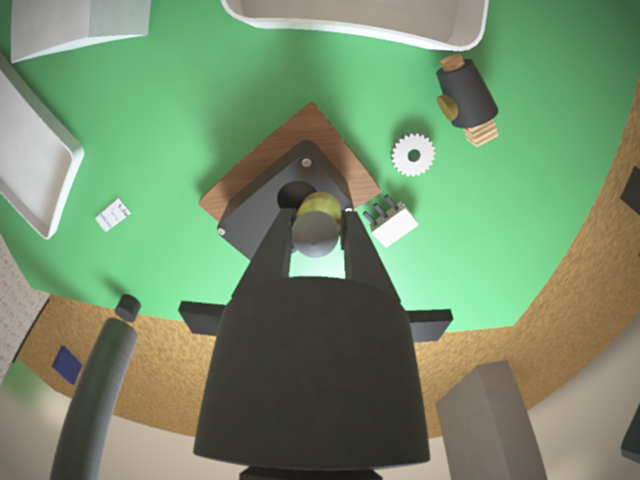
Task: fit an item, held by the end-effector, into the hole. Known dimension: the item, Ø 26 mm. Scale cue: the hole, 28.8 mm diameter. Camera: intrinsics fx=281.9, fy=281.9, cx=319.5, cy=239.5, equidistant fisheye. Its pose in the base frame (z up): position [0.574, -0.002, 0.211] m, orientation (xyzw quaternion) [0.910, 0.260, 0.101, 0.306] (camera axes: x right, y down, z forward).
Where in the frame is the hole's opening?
(298, 199)

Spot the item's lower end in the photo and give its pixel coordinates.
(320, 211)

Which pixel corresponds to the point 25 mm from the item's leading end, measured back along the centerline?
(318, 221)

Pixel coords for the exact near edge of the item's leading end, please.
(321, 192)

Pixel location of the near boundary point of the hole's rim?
(297, 180)

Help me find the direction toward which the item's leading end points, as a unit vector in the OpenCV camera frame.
[0.06, -0.32, 0.95]

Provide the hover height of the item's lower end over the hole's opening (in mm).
9 mm

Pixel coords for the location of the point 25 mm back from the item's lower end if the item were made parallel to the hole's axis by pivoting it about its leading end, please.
(322, 233)

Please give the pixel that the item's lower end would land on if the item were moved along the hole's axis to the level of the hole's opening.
(320, 204)

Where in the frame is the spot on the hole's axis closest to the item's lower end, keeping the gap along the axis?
(297, 206)

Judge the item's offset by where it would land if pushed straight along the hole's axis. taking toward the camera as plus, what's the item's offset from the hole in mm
-3 mm

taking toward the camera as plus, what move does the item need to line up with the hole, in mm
+3 mm

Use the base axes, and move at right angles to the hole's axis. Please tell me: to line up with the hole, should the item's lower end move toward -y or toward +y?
-y

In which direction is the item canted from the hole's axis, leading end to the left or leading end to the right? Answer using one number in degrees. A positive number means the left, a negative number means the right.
-5

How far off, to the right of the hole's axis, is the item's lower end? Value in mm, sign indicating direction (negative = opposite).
15

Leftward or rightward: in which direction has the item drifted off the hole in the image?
Rightward

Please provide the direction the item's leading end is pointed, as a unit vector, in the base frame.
[0.24, -0.23, -0.94]

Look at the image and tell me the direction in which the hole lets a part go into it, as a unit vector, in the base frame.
[0.00, 0.00, -1.00]

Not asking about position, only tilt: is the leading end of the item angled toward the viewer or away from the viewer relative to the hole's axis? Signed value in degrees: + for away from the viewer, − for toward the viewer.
19

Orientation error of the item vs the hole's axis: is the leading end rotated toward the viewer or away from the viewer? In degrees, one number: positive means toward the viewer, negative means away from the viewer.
-19
